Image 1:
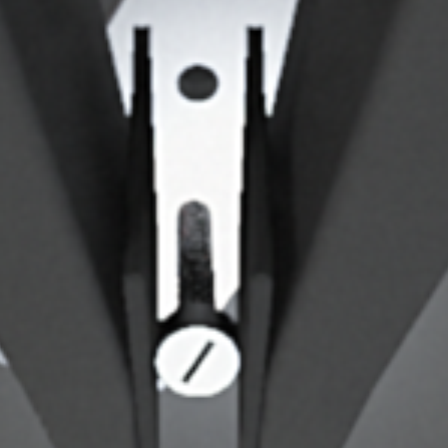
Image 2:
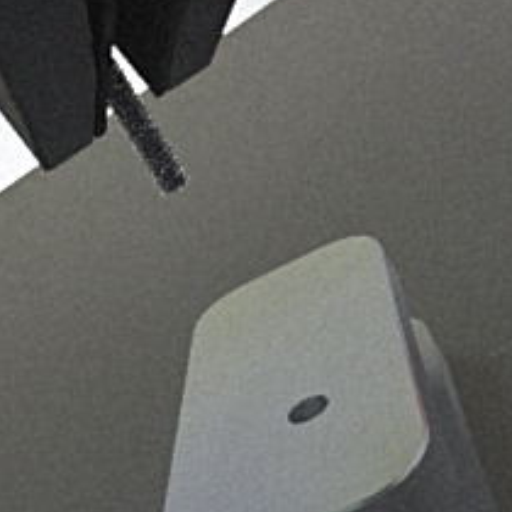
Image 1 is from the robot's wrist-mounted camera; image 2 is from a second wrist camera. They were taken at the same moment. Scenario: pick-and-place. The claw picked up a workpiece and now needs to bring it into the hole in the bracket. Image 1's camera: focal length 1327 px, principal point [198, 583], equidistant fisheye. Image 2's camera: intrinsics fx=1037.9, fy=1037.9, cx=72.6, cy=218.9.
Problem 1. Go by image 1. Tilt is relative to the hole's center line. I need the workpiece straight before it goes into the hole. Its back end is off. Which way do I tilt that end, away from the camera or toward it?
Away from the camera.
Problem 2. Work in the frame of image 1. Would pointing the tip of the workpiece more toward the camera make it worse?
No
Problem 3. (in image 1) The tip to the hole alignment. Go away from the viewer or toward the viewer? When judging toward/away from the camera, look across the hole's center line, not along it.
Toward
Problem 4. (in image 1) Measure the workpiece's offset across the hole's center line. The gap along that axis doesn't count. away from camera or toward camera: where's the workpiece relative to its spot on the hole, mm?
away from camera, 1 mm
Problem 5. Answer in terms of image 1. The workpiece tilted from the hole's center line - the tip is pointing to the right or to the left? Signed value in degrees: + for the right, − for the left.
-1
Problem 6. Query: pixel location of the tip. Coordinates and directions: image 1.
[193, 214]
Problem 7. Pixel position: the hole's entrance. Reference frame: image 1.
[197, 83]
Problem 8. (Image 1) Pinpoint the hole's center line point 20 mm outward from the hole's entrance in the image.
[197, 155]
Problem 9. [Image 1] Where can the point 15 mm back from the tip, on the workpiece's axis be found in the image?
[195, 287]
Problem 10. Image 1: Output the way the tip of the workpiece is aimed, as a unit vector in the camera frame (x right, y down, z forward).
[-0.02, -0.69, 0.73]
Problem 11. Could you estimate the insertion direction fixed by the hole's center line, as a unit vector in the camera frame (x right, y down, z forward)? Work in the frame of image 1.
[0.00, -0.71, 0.70]
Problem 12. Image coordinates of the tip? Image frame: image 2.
[176, 187]
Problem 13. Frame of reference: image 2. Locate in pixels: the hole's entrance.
[307, 409]
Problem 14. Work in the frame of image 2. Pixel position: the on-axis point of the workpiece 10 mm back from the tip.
[132, 115]
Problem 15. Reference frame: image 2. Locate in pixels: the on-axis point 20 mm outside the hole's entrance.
[227, 275]
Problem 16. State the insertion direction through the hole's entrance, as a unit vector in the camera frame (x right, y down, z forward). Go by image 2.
[0.52, 0.83, 0.19]
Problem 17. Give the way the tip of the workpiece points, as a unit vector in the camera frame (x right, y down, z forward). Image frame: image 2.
[0.53, 0.82, 0.23]
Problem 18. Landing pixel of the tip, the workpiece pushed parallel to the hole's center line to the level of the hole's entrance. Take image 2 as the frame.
[307, 406]
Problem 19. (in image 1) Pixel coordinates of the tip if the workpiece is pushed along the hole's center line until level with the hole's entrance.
[194, 88]
